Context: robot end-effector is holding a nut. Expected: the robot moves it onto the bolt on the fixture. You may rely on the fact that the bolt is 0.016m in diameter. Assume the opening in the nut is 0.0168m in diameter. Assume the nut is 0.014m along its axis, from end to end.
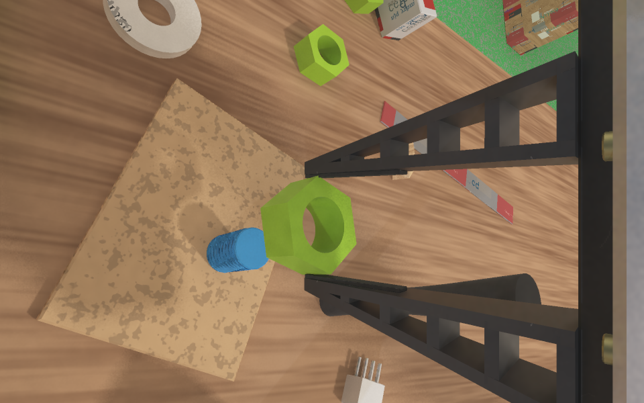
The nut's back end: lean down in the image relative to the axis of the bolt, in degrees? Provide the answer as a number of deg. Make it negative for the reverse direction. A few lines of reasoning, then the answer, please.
Leading end at (295, 228)
10 mm back along its center line: (316, 225)
If it were straight, that would be at (315, 224)
The difference has a component of 1.8 px down in the image
At about 3.3 px/mm, that's 1.8 / 3.3 = 0.5 mm
Its back end leans asin(0.5 / 10) = 3° that way, so its leading end points up in the image
Final answer: 3
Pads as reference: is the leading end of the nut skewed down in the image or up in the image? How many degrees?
8° down
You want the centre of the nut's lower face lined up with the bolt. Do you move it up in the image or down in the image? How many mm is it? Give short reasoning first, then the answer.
Leading end at (295, 228), bolt at (253, 248)
Gap along the axis ≈ 26.2 mm
Pushed straight on, it lands at (254, 237)
Its miss has a component of 9.9 px up in the image
Scale that way ≈ 2.72 px/mm
Offset = 9.9 / 2.72 = 3.6 mm
Final answer: 3.6 mm down
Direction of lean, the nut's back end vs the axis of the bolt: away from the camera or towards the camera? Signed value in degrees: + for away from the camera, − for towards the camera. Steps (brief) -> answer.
If it were straight, the nut would be seen about 37° from end-on
It's seen about 39° from end-on
Its back end leans 39 - 37 = 2° away from the camera, so its leading end points towards the camera
Final answer: 2
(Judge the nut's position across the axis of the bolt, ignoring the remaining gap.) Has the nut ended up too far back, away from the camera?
Yes
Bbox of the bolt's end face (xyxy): [236, 228, 270, 267]
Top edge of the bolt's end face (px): (250, 228)
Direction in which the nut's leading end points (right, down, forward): [-0.67, 0.14, 0.73]
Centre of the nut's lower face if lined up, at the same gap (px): (295, 240)
